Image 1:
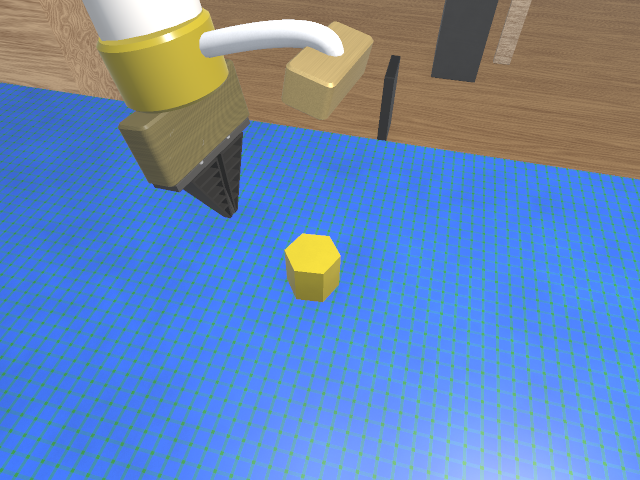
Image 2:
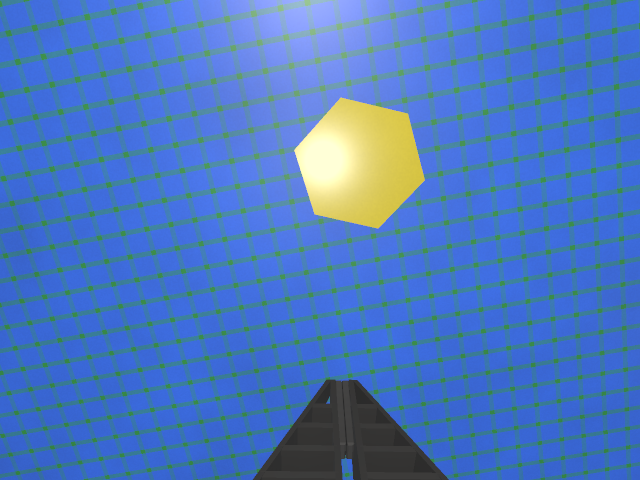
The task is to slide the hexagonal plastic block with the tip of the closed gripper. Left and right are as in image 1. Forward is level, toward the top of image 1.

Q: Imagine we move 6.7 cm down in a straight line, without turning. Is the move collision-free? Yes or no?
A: No
